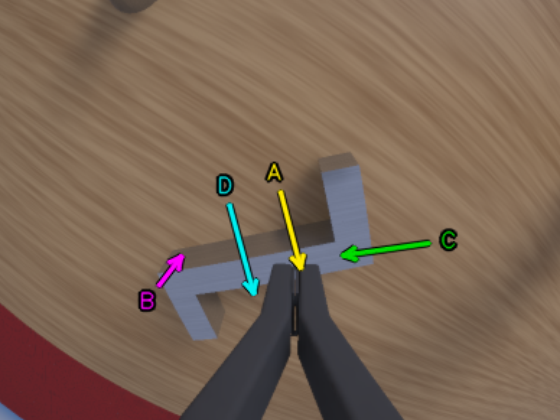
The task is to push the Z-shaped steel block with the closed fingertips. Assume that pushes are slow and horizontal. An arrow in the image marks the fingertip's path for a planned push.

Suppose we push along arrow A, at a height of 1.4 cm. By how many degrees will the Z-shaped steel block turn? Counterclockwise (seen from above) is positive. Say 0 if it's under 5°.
-24
